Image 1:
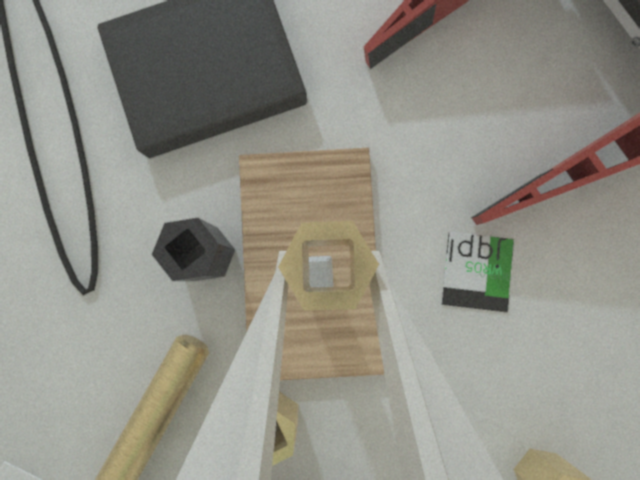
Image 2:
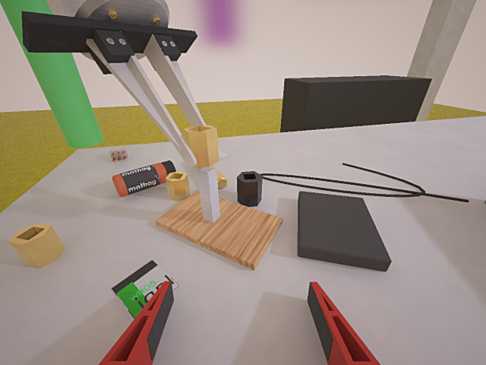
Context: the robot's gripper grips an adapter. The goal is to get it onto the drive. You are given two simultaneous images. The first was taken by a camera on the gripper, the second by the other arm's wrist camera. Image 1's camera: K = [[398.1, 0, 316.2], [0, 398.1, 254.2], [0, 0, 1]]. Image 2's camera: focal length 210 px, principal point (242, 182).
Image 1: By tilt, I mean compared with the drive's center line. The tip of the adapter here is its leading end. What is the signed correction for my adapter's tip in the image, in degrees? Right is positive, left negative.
-2°
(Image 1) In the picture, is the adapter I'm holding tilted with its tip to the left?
No
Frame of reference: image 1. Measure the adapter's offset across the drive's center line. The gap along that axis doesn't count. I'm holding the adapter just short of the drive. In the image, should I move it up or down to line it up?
down
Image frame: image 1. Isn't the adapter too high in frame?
Yes
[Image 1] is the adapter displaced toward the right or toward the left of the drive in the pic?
toward the right
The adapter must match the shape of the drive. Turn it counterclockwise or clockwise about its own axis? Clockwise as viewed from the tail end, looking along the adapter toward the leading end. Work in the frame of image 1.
counterclockwise
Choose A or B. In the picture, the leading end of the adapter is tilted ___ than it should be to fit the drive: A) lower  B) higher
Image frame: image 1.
B
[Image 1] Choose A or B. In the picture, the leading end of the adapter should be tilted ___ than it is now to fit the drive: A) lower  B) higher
A
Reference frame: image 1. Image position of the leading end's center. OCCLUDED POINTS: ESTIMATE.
(329, 266)
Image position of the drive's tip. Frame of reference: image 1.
(314, 274)
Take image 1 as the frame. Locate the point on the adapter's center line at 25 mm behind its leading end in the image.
(328, 265)
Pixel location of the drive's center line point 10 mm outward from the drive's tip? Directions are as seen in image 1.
(313, 274)
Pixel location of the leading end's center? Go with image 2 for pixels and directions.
(203, 161)
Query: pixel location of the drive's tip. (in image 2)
(206, 169)
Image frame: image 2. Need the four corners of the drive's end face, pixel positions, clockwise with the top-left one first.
(198, 170), (205, 165), (215, 168), (207, 173)
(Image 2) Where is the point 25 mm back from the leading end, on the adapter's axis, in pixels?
(200, 131)
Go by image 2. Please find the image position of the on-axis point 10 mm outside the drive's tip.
(205, 158)
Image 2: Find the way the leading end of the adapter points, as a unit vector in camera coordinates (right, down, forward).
[0.02, 0.89, 0.46]
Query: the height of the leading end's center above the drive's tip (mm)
9.8 mm
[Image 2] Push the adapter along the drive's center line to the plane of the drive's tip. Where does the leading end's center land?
(205, 172)
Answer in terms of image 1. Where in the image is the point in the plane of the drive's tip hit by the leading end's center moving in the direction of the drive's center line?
(329, 267)
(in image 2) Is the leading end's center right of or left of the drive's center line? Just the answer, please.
left
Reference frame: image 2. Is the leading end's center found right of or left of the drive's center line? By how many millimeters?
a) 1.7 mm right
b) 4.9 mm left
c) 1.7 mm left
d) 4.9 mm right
c
